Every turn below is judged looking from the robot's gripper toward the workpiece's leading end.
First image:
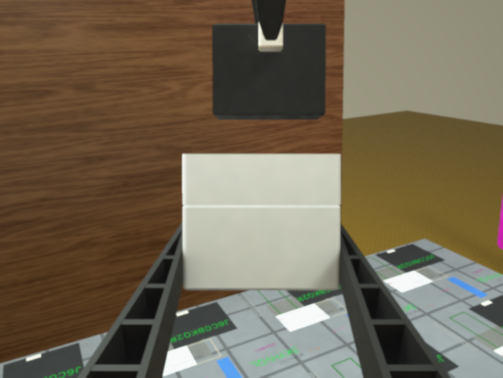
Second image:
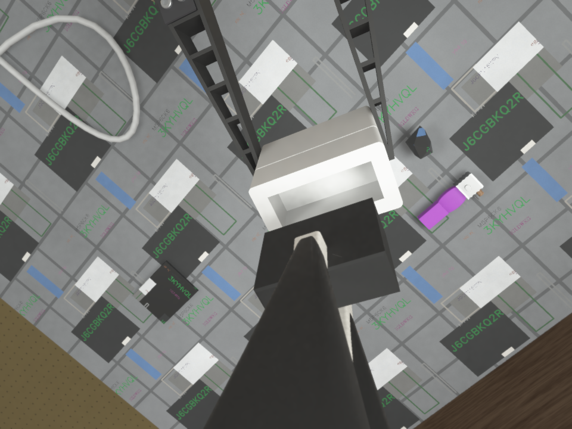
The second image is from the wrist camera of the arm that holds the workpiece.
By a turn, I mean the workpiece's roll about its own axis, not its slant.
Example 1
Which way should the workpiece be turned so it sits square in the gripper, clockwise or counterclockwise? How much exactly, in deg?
0 degrees
